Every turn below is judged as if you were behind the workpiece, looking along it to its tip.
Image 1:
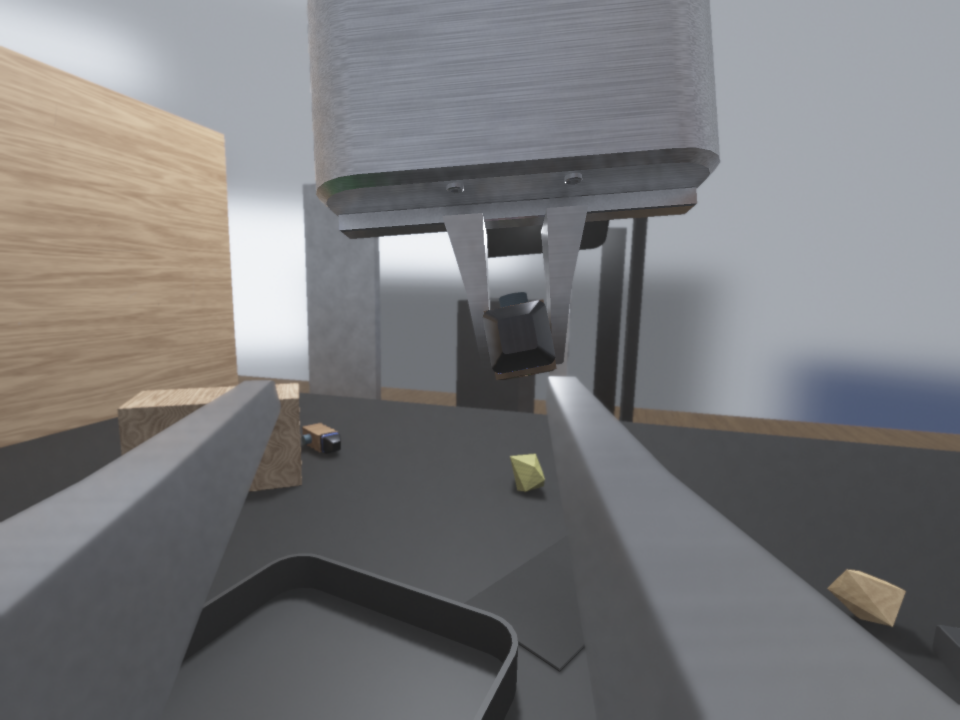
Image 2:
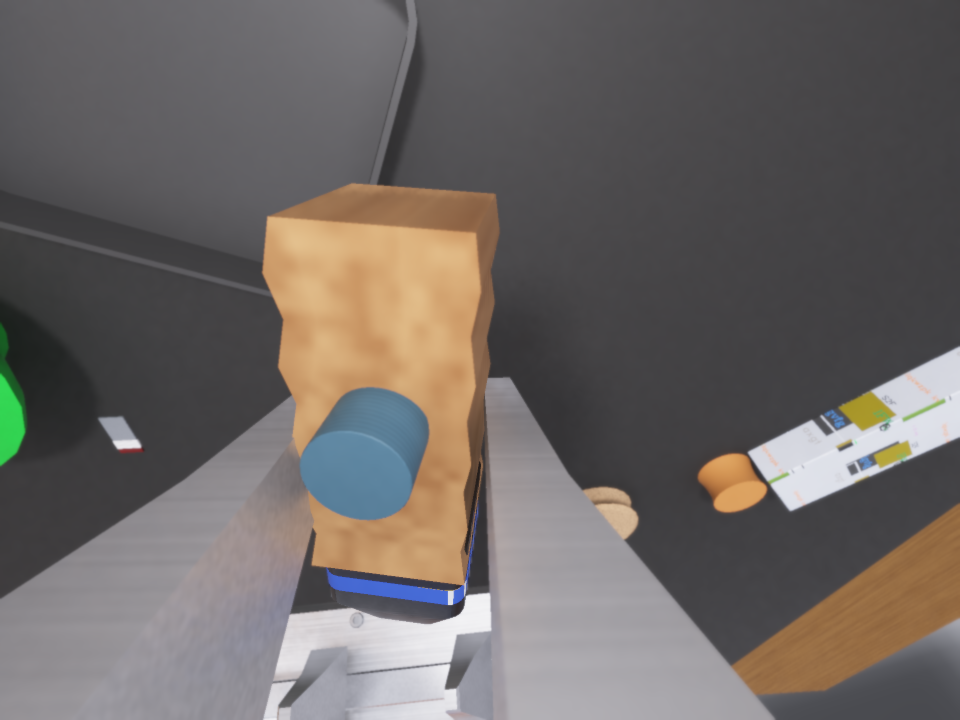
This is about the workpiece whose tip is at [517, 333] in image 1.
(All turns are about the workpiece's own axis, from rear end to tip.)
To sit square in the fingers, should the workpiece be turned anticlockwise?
yes
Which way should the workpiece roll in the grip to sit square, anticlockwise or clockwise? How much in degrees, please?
anticlockwise, 7°
